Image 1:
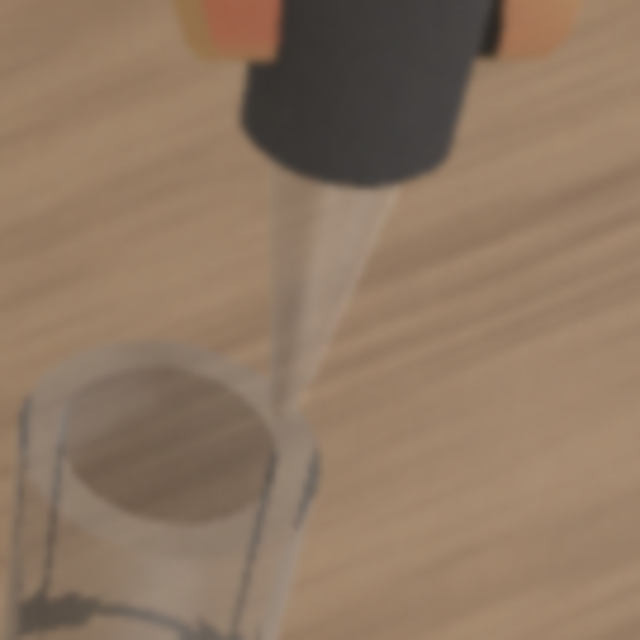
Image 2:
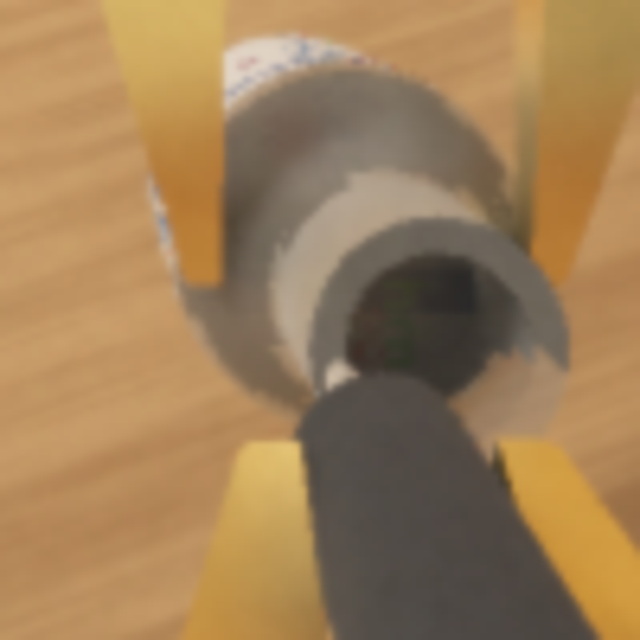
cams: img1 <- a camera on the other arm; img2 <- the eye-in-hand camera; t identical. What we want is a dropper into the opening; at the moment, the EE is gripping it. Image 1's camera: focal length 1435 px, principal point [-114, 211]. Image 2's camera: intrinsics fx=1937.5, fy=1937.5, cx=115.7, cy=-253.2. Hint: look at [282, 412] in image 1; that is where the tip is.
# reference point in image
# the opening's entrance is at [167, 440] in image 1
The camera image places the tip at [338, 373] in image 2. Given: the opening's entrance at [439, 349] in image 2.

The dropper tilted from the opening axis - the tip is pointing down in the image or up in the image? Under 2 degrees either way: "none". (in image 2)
Up

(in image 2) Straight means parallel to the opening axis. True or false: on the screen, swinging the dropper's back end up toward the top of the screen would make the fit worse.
False

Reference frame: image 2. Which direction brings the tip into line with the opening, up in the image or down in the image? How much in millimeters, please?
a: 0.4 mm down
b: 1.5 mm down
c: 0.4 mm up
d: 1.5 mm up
d

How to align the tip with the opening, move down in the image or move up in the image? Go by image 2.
Up
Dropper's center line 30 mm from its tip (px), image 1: [363, 35]
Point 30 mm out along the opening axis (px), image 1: [227, 80]
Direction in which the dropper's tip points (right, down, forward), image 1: [-0.01, 0.83, 0.56]
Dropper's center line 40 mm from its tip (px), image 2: [422, 558]
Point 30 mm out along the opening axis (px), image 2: [522, 446]
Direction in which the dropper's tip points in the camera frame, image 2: [-0.01, 0.05, 1.00]
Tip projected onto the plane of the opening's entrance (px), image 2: [336, 369]
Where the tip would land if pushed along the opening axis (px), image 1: [279, 424]

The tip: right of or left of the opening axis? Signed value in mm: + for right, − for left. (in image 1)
7.4
